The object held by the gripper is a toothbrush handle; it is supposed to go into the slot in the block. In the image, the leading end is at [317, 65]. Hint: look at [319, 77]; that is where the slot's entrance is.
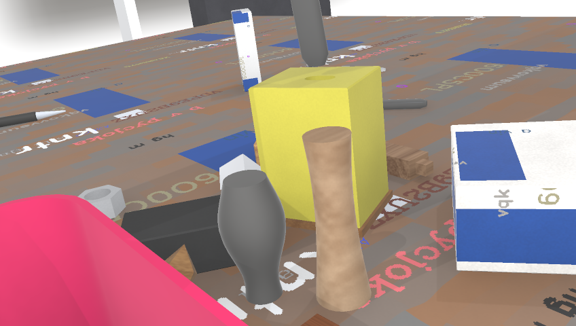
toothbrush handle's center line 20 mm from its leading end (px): [307, 13]
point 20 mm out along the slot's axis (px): [314, 25]
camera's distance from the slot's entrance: 20.8 cm
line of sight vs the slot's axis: 77.4°
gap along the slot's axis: 4 mm
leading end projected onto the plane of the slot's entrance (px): [318, 76]

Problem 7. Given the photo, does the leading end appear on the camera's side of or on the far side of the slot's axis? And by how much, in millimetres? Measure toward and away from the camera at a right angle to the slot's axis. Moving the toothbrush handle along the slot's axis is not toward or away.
far side, 2 mm

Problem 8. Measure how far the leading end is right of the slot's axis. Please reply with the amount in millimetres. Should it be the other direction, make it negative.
-1

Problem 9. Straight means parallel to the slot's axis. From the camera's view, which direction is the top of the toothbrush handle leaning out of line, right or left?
Left

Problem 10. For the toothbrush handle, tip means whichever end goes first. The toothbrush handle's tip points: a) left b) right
b

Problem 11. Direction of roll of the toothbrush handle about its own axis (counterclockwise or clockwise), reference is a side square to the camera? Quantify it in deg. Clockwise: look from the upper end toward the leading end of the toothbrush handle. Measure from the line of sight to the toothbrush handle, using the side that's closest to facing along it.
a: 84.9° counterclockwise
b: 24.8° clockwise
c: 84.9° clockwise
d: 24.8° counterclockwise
b
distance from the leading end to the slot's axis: 2 mm
